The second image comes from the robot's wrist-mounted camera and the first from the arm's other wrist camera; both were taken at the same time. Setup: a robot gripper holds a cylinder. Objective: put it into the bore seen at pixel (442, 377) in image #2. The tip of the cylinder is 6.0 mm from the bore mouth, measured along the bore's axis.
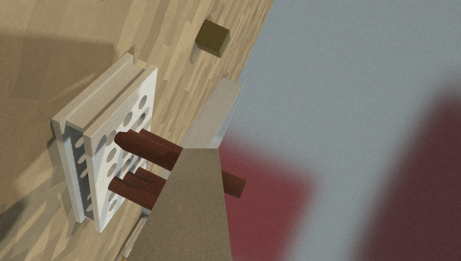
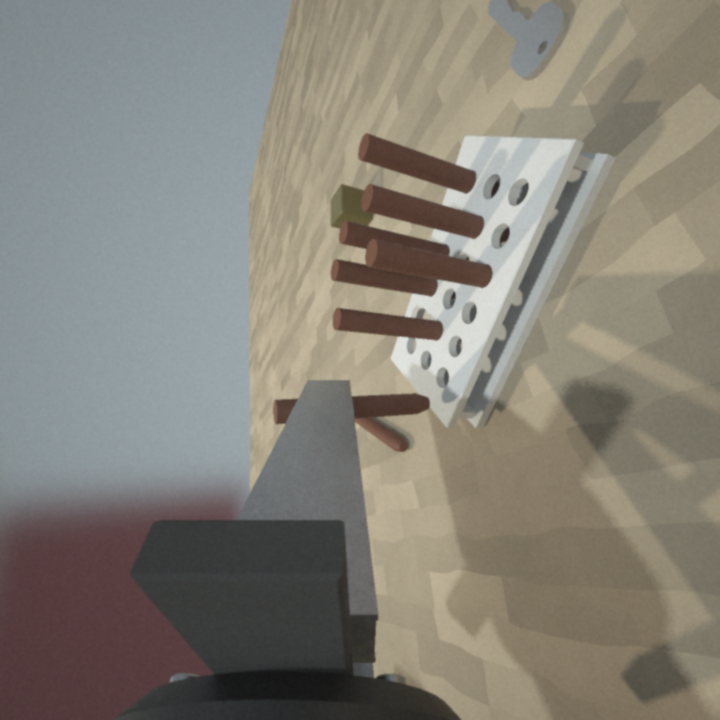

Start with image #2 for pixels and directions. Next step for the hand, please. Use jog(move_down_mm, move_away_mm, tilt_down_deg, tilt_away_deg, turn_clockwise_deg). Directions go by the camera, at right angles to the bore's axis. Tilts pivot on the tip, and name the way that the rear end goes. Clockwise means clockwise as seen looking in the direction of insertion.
jog(-10.0, -1.7, -4, -3, 0)
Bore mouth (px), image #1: (111, 138)
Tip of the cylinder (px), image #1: (117, 137)
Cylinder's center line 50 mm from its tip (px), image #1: (226, 182)
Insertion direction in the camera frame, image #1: [-0.90, -0.43, 0.04]
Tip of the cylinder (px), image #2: (426, 403)
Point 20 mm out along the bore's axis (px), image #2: (397, 375)
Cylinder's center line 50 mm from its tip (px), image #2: (297, 410)
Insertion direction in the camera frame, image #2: [0.90, 0.06, 0.43]
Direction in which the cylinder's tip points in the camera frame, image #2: [0.92, -0.01, 0.38]
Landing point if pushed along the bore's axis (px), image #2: (439, 403)
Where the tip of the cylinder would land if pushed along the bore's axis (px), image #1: (105, 131)
